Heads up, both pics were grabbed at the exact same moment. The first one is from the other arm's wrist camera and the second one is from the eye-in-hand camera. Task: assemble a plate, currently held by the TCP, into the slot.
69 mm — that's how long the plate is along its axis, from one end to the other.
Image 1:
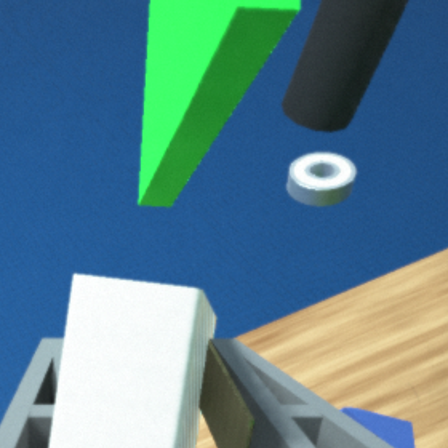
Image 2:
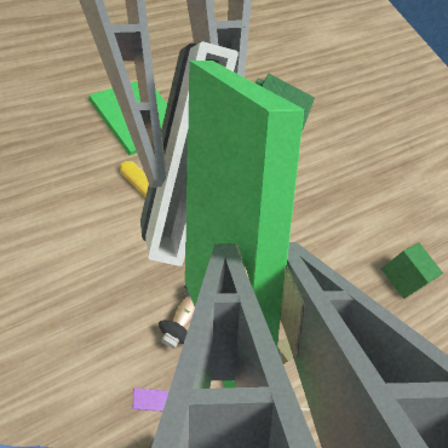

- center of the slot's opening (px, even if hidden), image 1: (166, 303)
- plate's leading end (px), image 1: (194, 138)
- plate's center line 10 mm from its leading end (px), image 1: (197, 69)
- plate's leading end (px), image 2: (196, 180)
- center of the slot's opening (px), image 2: (190, 160)
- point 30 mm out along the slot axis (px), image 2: (202, 174)
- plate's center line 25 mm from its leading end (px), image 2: (215, 210)
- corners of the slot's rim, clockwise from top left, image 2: (206, 52), (228, 58), (176, 257), (157, 253)
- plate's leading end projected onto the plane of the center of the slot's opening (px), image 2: (188, 169)
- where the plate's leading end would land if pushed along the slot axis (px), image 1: (168, 304)
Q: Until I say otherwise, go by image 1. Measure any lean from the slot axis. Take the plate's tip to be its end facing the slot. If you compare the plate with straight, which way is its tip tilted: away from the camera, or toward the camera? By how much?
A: Toward the camera, 7 degrees
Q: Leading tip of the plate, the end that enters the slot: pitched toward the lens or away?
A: Toward the lens
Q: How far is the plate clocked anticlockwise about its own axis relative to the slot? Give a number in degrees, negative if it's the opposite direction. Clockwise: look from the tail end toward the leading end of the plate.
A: 14
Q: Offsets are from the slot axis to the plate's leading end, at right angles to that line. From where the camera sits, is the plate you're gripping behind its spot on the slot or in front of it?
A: Behind
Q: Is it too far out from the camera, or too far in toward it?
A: Too far out from the camera, 3 mm.
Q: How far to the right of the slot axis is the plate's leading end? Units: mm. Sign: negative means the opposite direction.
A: 0
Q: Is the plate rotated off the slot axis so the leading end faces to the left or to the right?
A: right
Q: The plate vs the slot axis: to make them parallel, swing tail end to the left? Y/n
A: no
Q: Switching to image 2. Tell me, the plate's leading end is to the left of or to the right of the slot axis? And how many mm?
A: 1 mm left
